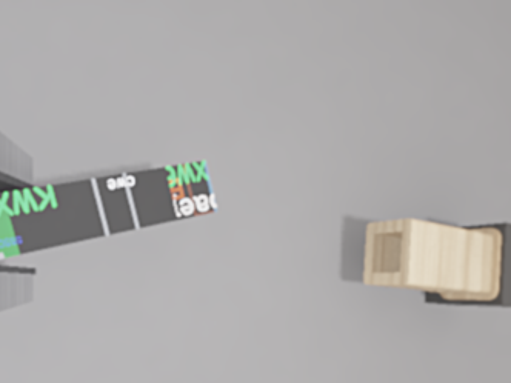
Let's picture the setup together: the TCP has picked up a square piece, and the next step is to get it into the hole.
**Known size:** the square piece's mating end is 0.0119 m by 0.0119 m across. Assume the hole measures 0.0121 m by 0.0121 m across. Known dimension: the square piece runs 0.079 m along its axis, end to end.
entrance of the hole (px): (386, 252)
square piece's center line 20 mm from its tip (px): (120, 204)
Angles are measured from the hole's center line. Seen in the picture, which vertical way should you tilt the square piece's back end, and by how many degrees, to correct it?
Up, 18°
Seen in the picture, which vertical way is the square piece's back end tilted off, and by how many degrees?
Down, 18°
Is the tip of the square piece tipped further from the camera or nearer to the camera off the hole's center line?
further
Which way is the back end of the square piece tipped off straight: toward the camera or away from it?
The back end is tipped toward the camera.
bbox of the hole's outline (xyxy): [371, 231, 402, 273]
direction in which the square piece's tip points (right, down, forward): [0.77, -0.26, 0.59]
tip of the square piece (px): (199, 189)
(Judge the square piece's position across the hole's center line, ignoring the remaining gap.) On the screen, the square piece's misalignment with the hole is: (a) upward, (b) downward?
(a) upward
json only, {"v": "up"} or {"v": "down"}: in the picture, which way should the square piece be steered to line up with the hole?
{"v": "down"}
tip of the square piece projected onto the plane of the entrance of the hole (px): (392, 224)
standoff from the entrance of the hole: 0.0633 m
